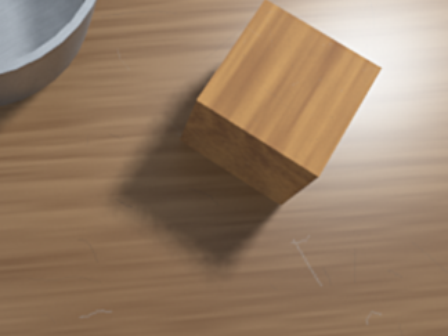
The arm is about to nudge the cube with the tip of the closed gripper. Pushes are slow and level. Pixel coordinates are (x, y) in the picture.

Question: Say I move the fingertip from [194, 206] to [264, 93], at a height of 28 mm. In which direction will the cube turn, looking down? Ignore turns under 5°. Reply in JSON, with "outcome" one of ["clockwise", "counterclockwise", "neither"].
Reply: {"outcome": "clockwise"}
